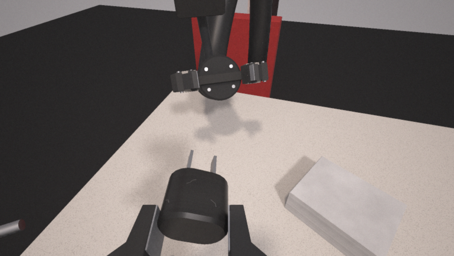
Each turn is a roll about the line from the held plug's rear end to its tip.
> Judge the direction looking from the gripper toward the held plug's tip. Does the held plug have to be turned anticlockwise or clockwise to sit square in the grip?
Anticlockwise
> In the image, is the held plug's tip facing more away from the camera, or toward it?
Away
